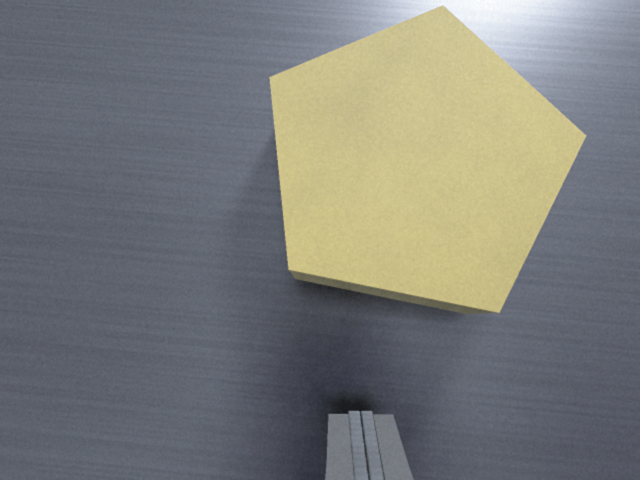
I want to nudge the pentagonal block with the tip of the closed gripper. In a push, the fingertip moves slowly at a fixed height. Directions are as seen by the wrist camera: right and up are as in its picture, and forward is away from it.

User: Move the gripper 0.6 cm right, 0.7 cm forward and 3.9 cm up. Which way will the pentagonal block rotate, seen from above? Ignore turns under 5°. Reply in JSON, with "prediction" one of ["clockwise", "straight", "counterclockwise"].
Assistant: {"prediction": "straight"}
